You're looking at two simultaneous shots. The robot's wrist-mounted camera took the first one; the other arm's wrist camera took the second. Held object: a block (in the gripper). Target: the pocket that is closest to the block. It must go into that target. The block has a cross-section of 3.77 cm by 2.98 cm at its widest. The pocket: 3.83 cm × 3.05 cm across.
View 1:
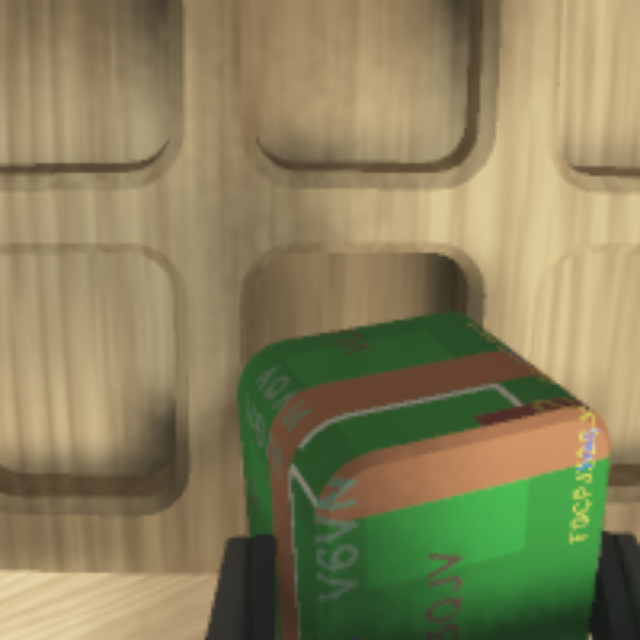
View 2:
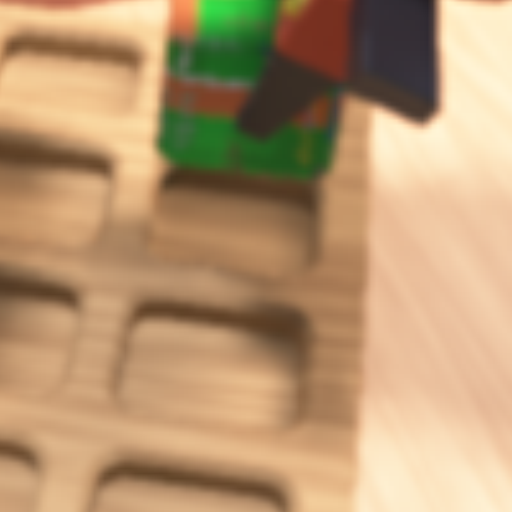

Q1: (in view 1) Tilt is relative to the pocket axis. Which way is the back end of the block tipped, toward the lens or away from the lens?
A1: Away from the lens
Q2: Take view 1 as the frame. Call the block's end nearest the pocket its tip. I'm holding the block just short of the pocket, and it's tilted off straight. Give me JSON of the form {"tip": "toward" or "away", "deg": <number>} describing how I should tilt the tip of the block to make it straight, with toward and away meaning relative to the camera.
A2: {"tip": "away", "deg": 5}
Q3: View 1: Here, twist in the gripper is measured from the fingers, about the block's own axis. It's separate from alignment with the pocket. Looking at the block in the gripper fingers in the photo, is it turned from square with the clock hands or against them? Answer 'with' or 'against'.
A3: against
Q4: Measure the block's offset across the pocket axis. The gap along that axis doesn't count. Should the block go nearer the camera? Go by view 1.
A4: No
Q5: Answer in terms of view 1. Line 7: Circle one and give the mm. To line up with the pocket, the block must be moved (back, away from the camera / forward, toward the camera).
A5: Back, away from the camera, 1.3 mm
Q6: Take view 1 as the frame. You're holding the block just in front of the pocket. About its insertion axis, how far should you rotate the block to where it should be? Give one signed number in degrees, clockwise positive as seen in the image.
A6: +5°
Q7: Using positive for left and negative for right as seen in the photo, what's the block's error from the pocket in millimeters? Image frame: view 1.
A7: +2.5 mm
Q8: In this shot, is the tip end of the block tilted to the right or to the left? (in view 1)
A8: It's tilted to the left.
